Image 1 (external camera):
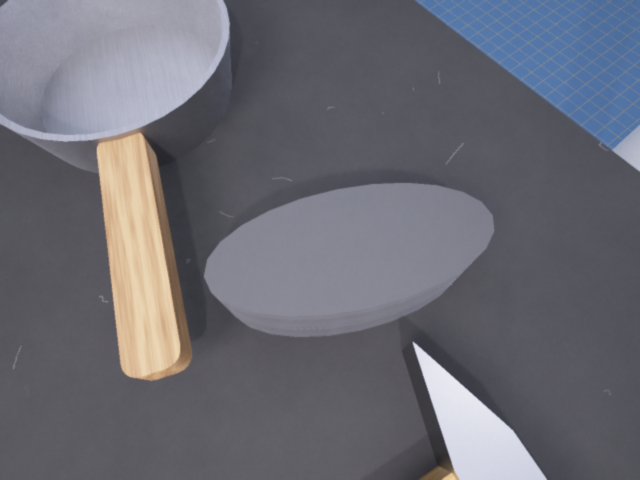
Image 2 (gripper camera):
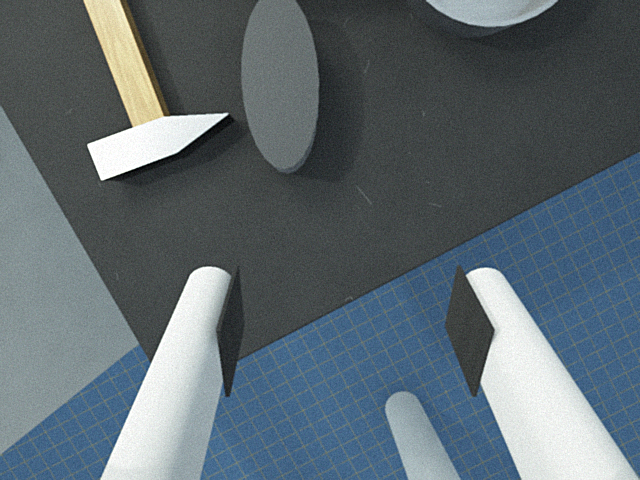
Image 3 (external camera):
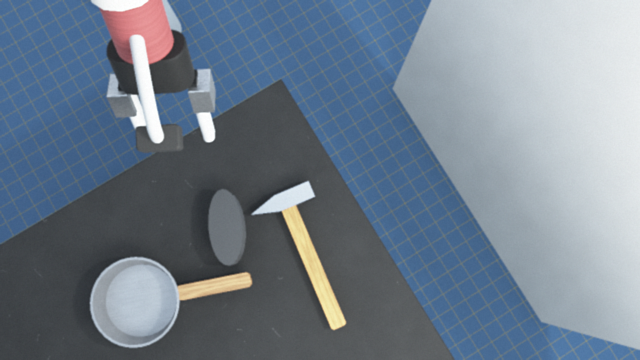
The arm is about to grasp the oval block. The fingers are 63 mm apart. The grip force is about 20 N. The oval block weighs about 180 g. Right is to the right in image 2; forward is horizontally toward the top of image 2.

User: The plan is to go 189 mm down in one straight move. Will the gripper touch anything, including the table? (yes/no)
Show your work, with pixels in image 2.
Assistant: Path of the gripper's tip: [346, 296] to [327, 241]
Height above the table: 209 mm to 20 mm
Nothing is in the way.
Answer: no
